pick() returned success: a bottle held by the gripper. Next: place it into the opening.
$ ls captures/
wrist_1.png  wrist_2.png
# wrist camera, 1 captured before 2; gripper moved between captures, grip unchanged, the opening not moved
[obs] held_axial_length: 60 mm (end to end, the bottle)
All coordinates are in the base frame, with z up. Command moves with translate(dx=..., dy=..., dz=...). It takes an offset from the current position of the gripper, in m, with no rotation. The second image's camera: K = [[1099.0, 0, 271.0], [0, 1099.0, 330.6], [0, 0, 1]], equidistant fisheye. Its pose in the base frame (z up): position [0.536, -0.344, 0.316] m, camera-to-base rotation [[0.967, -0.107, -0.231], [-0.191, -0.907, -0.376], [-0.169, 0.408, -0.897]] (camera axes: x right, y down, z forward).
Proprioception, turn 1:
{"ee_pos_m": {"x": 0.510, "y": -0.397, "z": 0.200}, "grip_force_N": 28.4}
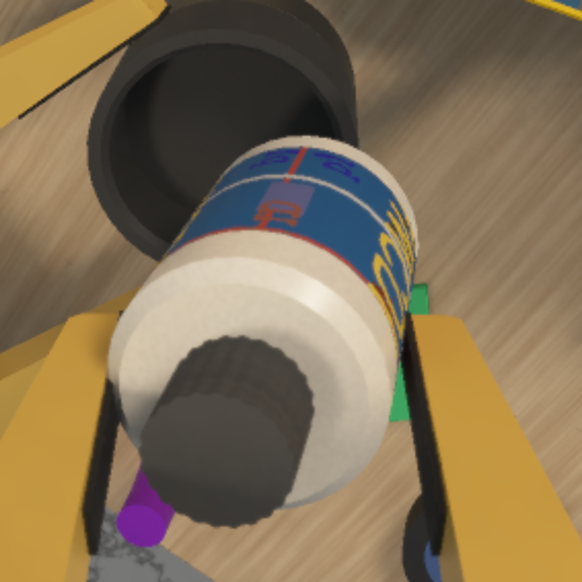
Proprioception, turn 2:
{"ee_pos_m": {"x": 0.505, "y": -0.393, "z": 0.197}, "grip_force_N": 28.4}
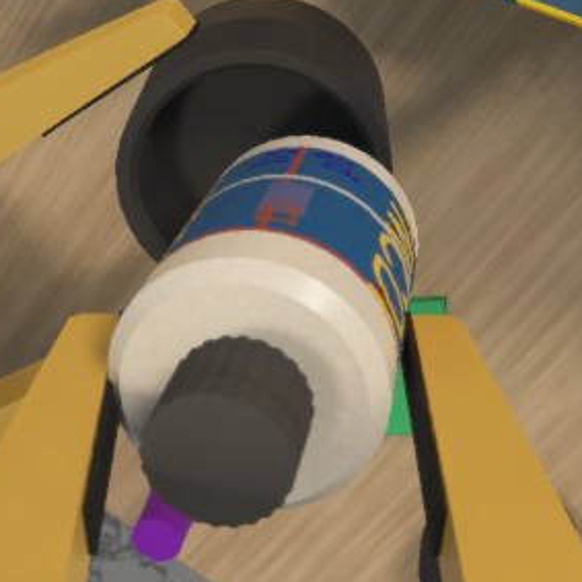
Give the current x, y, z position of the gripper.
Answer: {"x": 0.505, "y": -0.393, "z": 0.197}

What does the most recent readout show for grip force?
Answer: 28.4 N

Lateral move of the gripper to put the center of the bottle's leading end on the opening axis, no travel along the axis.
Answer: translate(dx=-0.008, dy=0.006, dz=0.002)
